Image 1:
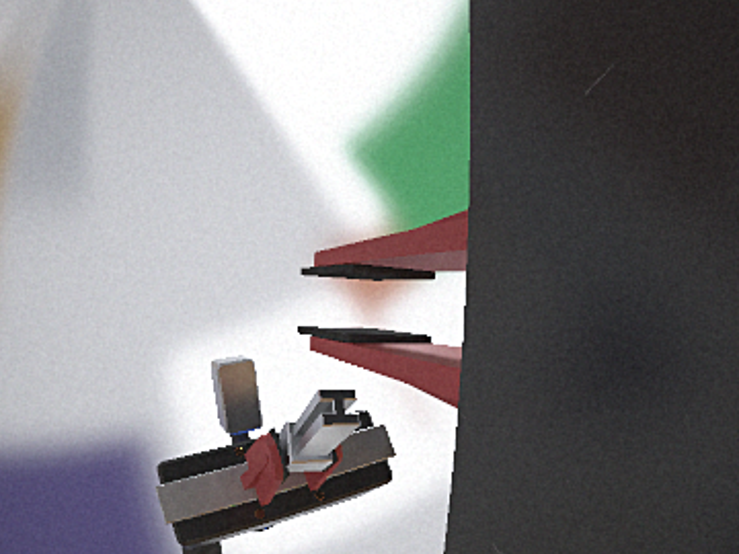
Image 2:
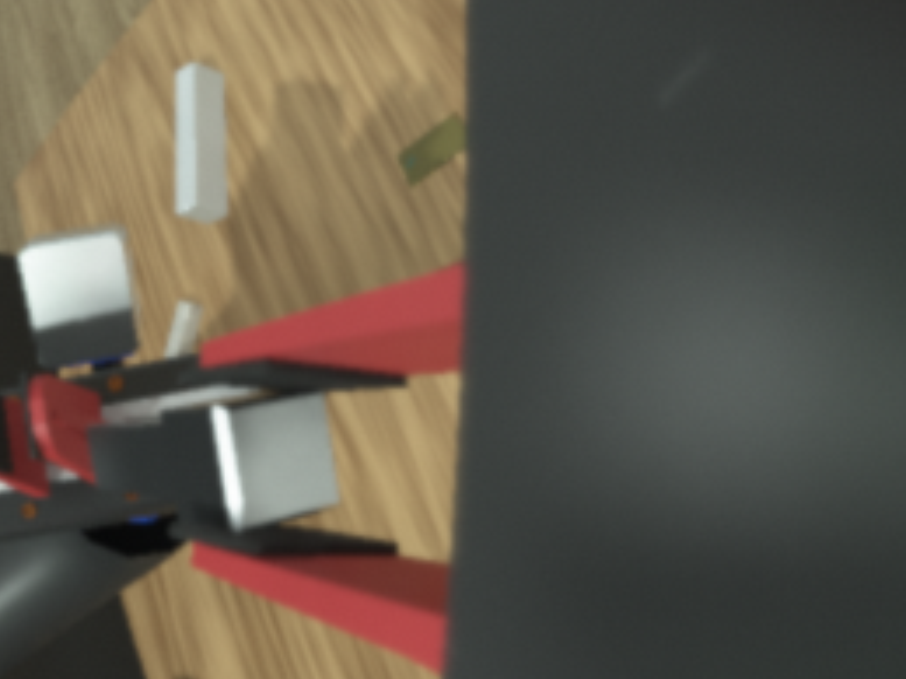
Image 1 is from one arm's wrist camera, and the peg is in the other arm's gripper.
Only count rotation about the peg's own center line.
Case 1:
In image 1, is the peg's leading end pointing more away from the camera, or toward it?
toward

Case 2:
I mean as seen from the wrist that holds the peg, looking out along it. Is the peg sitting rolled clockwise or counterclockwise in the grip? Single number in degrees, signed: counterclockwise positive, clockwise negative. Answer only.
14

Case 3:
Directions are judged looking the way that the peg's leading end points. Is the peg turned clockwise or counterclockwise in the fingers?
counterclockwise

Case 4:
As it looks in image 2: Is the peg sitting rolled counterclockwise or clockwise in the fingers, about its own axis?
counterclockwise

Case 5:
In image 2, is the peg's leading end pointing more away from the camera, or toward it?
away
